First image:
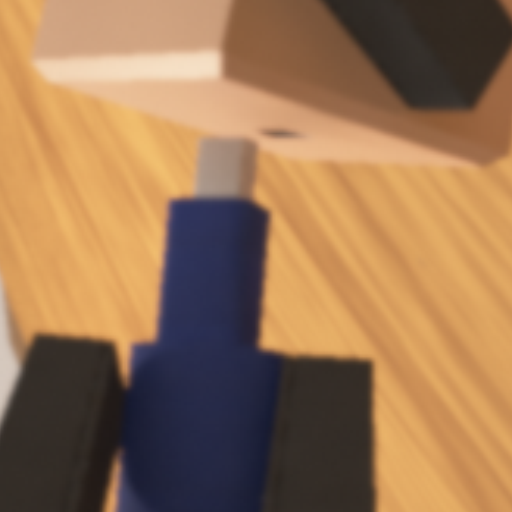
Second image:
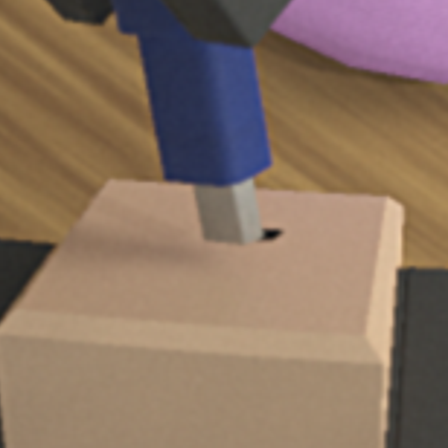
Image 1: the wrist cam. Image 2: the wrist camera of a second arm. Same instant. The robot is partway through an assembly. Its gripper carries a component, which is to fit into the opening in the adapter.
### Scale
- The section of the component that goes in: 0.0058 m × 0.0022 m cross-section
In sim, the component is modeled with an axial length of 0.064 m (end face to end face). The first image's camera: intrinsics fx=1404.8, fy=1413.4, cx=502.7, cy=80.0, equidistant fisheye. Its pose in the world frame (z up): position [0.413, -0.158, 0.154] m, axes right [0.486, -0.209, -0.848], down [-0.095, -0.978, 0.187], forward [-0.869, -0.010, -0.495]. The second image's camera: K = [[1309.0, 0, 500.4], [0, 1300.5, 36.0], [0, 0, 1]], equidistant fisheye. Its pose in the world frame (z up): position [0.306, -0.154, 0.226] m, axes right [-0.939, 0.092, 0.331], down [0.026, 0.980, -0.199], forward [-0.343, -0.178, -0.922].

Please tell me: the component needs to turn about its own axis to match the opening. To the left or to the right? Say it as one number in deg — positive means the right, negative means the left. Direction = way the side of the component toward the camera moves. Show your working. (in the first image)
Across its leading end, its midline runs from (198, 140) to (254, 138)
Matched to the opening, that would run from (208, 144) to (245, 134)
So it's rolled about 28° to the right
So: -28
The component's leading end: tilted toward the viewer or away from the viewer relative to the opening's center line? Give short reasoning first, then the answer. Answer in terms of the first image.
If it were straight, the component would be seen about 83° from end-on
It's seen about 75° from end-on
Its back end leans 83 - 75 = 8° toward the viewer, so its leading end points away from the viewer
So: Away
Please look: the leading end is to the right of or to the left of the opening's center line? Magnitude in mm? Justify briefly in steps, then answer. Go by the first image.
Leading end at (226, 139), opening at (281, 134)
Gap along the axis ≈ 2.1 mm
Pushed straight in, it lands at (231, 117)
Its miss has a component of 52.2 px to the left
Scale that way ≈ 10.75 px/mm
Offset = 52.2 / 10.75 = 4.9 mm
So: Left, 4.9 mm
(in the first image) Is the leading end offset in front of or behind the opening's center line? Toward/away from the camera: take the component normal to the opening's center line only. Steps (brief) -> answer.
The first image: leading end at (226, 139), opening at (281, 134)
The second image: leading end at (230, 238), opening at (245, 233)
Let g be the gap along the axis, d the offset away from the first image's camera, and s the offset to the right in the first image
s ≈ -4.9 mm
In the first image it looks 1.5 mm out along the axis: 0.99 g + 0.14 d = 1.5
In the second image it looks -1.3 mm across the axis (right is positive): 0.89 d - 0.45 s = -1.3
Solving: g = 2.1 mm, d = -3.9 mm
So: In front
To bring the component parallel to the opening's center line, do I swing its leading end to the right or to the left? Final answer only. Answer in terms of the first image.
Right
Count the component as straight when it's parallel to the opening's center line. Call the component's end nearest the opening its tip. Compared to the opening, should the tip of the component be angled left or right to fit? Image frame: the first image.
Right.
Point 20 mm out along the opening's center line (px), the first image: (239, 344)
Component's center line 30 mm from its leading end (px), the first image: (197, 472)
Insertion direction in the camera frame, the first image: [0.18, -0.96, 0.20]
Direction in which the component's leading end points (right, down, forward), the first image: [0.04, -0.95, 0.32]
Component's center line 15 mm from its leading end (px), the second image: (199, 71)
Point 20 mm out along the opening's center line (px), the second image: (246, 19)
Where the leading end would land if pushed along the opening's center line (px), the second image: (231, 260)
